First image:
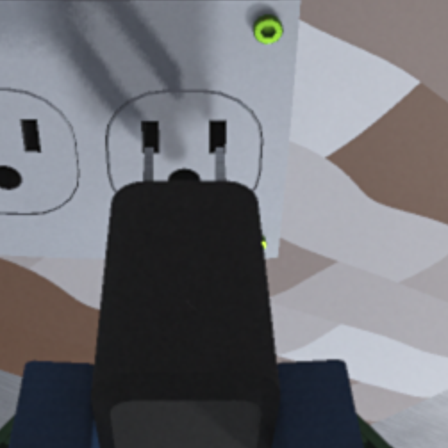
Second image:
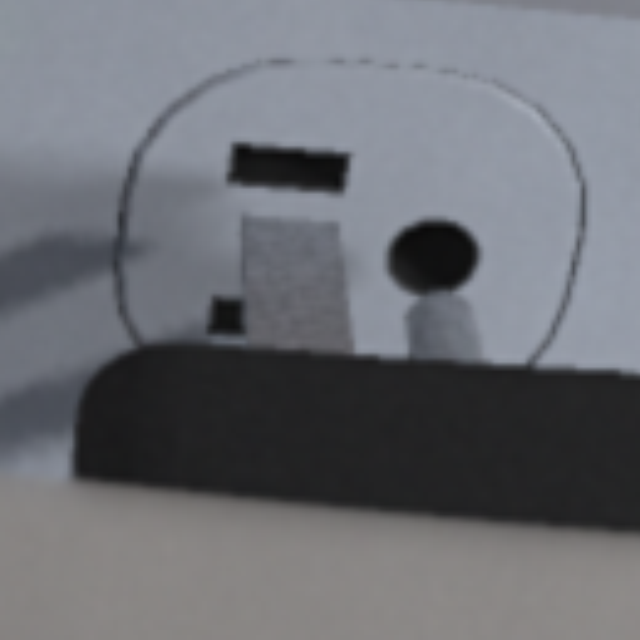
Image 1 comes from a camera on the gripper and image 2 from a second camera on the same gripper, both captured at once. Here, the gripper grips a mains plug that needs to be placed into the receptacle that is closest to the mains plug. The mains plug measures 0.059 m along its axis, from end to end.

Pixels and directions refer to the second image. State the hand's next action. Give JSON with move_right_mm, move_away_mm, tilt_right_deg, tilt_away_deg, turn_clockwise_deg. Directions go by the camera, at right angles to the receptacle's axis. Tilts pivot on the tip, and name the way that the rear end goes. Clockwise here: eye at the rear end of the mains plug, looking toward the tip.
{"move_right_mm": 0.3, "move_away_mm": 0.1, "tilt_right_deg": 0, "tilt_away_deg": 0, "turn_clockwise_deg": 0}
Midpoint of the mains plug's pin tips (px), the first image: [184, 180]
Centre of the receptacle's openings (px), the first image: [184, 158]
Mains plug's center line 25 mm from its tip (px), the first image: [185, 280]
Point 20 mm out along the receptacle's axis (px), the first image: [184, 229]
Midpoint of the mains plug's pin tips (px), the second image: [353, 310]
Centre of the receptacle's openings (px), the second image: [350, 252]
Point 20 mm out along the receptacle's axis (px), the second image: [372, 429]
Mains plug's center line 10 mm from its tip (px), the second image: [364, 400]
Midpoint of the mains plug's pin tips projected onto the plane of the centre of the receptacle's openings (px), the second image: [345, 251]
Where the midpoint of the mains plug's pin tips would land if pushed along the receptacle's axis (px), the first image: [184, 157]
